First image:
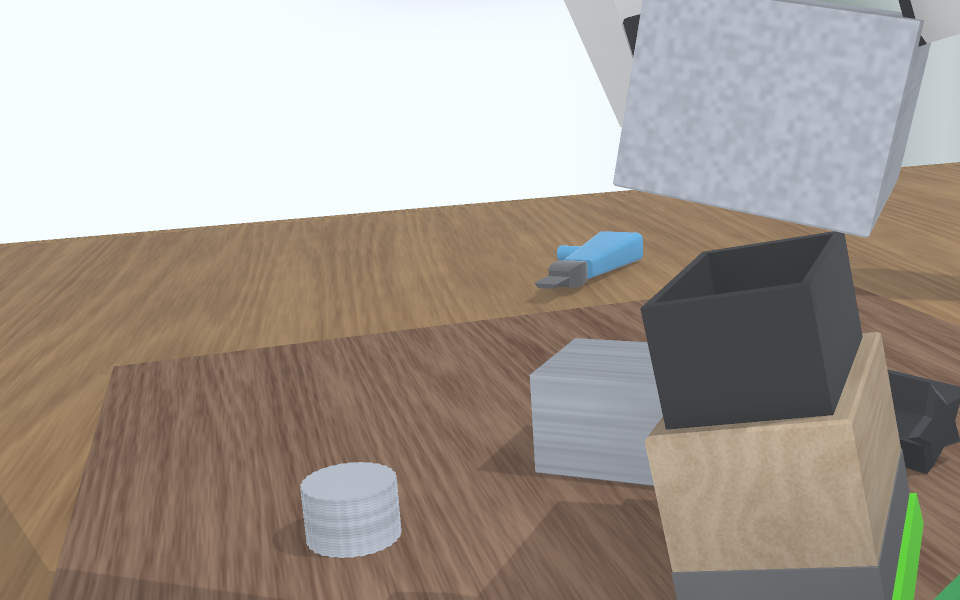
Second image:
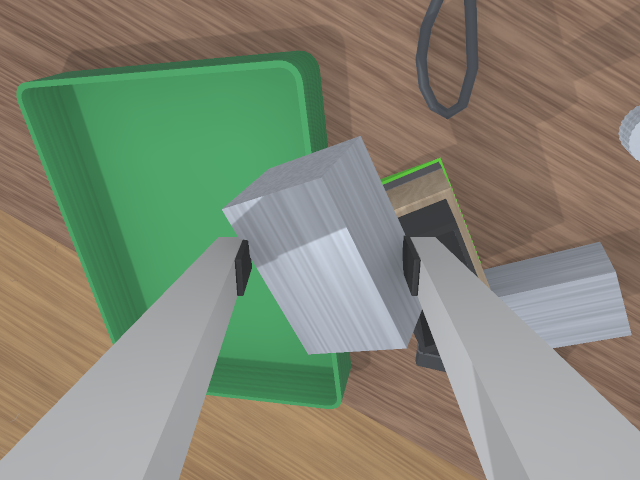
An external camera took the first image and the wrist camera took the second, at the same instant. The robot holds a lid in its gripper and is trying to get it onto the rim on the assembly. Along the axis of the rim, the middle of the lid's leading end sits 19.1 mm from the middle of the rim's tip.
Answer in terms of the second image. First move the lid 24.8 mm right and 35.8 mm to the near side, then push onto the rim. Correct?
Not yet. That move goes the wrong way. Tilt the lid's back end 20.6° right and 6.8° to the near side, pivoting on its leading end. Move the lid 24.8 mm right and 35.8 mm to the far side. Then slide it straight on.
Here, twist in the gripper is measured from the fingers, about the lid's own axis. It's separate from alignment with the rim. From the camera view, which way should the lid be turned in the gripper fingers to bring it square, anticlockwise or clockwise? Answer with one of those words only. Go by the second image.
clockwise
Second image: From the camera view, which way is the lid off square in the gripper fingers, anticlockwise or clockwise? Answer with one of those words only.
anticlockwise
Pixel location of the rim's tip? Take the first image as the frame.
[749, 266]
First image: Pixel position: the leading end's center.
[770, 182]
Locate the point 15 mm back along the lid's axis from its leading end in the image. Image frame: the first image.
[792, 73]
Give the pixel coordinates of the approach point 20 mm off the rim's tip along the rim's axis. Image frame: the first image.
[728, 156]
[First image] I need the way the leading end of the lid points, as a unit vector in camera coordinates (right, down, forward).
[-0.13, 0.94, 0.31]
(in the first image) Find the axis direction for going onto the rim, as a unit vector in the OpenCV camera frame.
[0.22, 0.96, 0.17]
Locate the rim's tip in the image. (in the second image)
[438, 292]
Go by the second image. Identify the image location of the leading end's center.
[349, 228]
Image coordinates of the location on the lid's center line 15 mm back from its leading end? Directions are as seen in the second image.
[328, 257]
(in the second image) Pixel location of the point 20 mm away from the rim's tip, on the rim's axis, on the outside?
[447, 325]
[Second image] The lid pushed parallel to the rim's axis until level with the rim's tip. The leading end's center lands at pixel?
[351, 205]
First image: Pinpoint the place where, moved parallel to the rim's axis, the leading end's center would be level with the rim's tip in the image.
[794, 315]
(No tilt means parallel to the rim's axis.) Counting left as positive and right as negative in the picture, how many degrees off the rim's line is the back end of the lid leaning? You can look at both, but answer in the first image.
-21.4°
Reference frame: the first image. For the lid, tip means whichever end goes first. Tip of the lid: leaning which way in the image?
Left
